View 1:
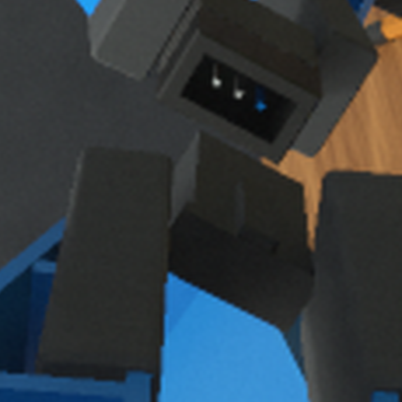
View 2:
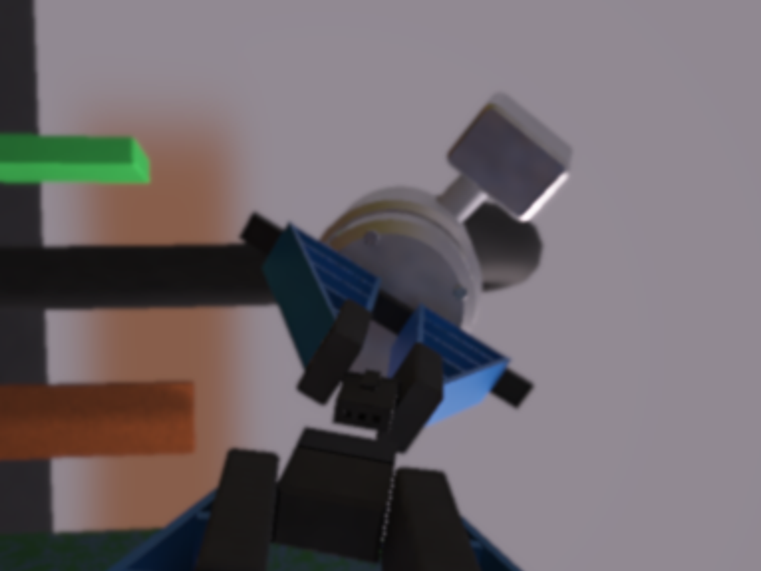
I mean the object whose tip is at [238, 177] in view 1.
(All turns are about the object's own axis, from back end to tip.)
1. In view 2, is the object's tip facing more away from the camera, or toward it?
Toward
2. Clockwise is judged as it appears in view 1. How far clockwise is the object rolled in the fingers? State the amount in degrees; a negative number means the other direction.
24
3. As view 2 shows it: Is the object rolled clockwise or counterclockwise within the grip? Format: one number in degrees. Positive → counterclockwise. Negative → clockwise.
24
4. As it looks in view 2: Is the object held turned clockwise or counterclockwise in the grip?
Counterclockwise
